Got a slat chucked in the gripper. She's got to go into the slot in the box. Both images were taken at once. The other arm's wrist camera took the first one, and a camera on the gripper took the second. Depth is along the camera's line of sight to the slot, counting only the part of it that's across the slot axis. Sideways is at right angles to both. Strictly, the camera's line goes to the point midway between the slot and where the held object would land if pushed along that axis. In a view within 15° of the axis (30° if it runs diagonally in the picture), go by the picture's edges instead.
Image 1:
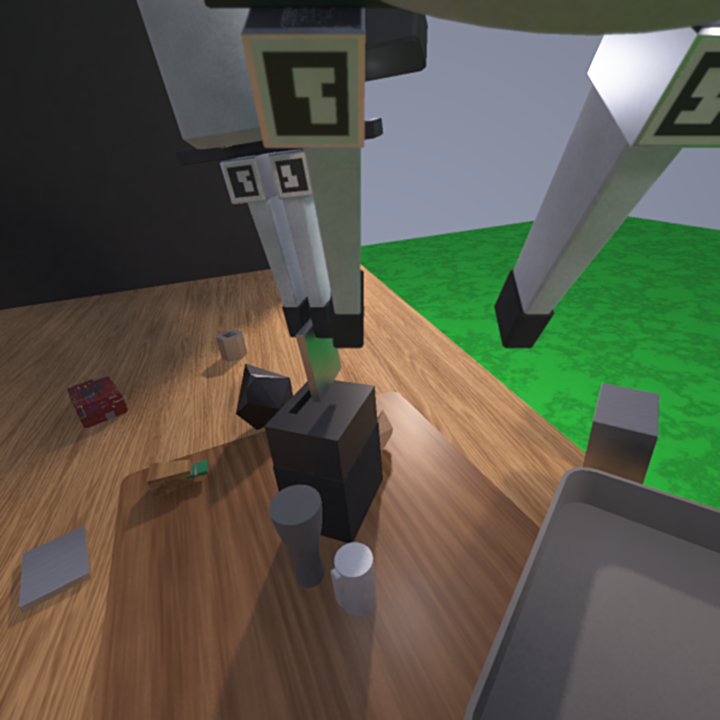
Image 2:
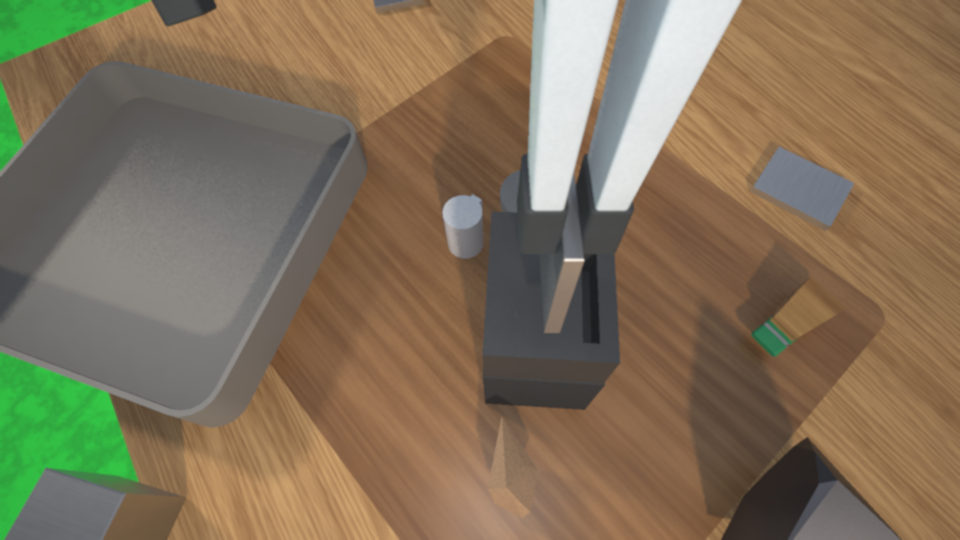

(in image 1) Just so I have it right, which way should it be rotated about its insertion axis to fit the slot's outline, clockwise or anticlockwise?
Clockwise
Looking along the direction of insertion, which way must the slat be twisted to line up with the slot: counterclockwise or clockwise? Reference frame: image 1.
clockwise
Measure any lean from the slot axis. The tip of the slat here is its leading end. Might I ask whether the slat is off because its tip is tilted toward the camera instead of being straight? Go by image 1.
No
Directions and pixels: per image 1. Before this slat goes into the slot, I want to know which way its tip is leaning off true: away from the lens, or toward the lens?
Away from the lens
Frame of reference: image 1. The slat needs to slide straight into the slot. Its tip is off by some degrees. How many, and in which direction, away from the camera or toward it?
3.8 degrees, away from the camera.
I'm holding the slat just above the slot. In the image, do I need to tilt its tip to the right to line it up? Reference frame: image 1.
No
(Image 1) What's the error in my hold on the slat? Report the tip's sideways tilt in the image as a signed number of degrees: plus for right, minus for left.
4.3°
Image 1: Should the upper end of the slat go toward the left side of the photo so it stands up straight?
No
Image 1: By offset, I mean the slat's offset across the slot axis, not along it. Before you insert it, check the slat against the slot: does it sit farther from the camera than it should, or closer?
Closer
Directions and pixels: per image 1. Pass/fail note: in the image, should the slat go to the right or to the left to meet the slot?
To the left
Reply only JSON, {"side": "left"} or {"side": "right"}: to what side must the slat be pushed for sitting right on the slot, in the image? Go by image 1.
{"side": "left"}
